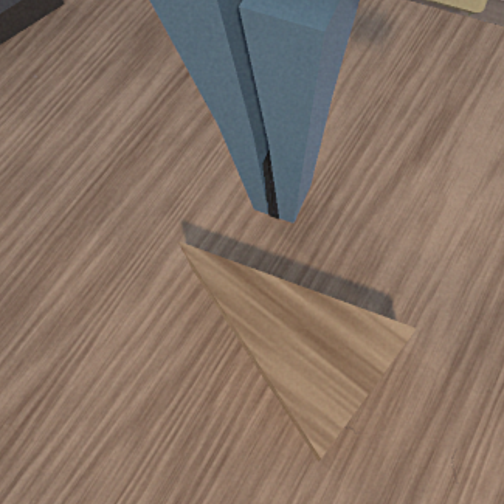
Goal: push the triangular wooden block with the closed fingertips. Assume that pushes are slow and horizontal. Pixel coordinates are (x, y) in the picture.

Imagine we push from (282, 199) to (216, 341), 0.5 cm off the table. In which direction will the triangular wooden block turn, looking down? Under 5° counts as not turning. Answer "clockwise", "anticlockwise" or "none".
anticlockwise

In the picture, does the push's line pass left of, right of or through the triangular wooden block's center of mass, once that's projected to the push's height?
Left of it

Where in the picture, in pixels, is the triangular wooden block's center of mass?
(301, 346)

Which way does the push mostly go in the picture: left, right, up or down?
down
